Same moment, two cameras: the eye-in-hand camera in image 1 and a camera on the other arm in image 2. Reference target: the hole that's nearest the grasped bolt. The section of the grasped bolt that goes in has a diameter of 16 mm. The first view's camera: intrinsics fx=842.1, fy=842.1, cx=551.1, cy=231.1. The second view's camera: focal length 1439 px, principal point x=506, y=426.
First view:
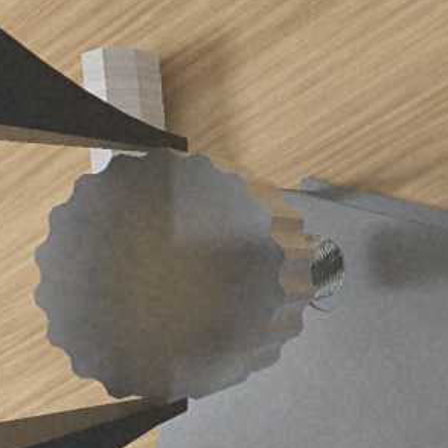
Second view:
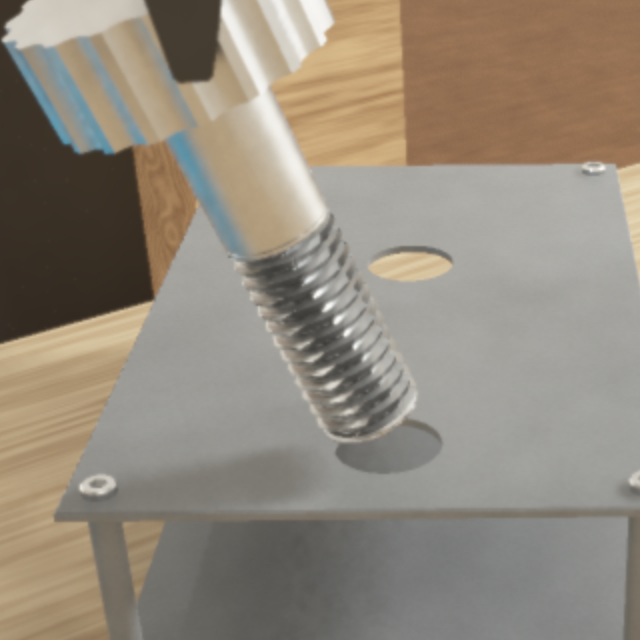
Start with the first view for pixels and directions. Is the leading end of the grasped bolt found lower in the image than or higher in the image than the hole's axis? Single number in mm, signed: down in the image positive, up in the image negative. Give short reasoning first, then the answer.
Tip at x=314, y=267, hole at x=325, y=276
Gap along the axis ≈ 7.6 mm
Pushed straight in, it lands at x=334, y=266
Its miss has a component of 10.0 px up in the image
Scale that way ≈ 4.12 px/mm
Offset = 10.0 / 4.12 = 2.4 mm
Answer: -2.4

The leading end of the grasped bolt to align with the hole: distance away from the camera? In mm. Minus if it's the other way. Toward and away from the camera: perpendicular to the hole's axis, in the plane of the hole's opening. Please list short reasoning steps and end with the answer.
The first view: tip at x=314, y=267, hole at x=325, y=276
The second view: tip at x=371, y=412, hole at x=388, y=444
Let g be the gap along the axis, d the offset away from the first view's camera, and s the offset downward in the first view
s ≈ -2.4 mm
In the first view it looks 2.4 mm out along the axis: 0.61 g + 0.79 d + 0.01 s = 2.4
In the second view it looks 5.0 mm out along the axis: 0.86 g + 0.1 d + 0.51 s = 5.0
Solving: g = 7.6 mm, d = -2.8 mm
Answer: 2.8

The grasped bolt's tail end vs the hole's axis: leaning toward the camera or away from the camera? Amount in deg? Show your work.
Tip at x=314, y=267
50 mm back along its center line: x=222, y=272
If it were straight, that would be at x=134, y=279
The difference has a component of 74.2 px toward the camera
At about 4.27 px/mm, that's 74.2 / 4.27 = 17.4 mm
Its tail end leans asin(17.4 / 50) = 20° that way, so its tip points away from the camera
Answer: toward, 20 degrees
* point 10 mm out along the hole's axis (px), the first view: x=298, y=279
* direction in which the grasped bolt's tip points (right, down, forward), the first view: [0.04, 0.02, 1.00]
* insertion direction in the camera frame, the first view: [0.38, 0.00, 0.92]
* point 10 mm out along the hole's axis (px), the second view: x=385, y=388
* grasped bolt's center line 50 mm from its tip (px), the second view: x=224, y=125
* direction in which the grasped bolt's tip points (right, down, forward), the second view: [0.34, 0.75, 0.56]
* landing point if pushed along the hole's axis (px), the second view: x=374, y=455

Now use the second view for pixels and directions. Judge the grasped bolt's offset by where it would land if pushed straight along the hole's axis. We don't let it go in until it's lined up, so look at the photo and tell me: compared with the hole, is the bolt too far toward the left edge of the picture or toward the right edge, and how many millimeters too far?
Toward the left edge, 2.2 mm

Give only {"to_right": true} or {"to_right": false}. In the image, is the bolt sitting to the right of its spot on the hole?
{"to_right": false}
